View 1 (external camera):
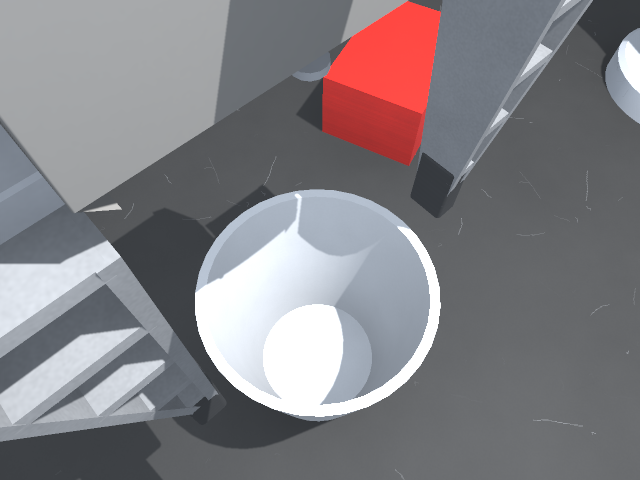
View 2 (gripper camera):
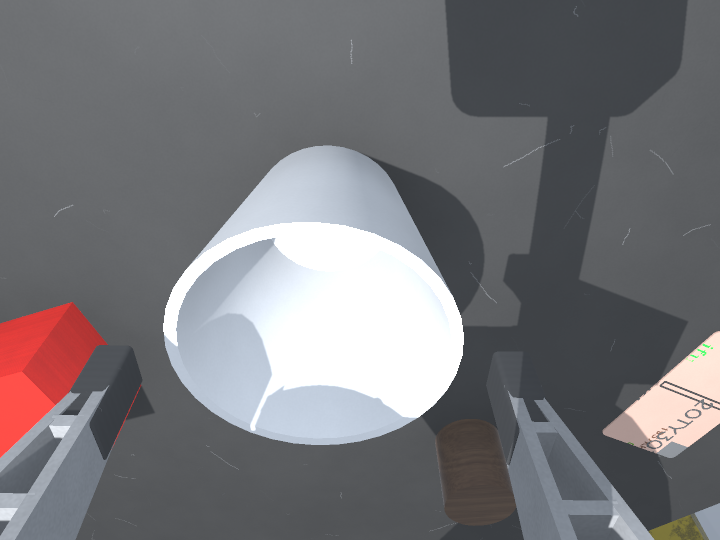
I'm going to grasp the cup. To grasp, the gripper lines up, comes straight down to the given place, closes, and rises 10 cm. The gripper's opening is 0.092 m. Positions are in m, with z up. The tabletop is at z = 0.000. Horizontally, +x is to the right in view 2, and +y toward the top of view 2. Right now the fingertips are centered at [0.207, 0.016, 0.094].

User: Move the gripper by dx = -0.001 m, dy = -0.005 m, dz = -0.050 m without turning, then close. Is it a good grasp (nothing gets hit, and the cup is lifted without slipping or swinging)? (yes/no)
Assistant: yes
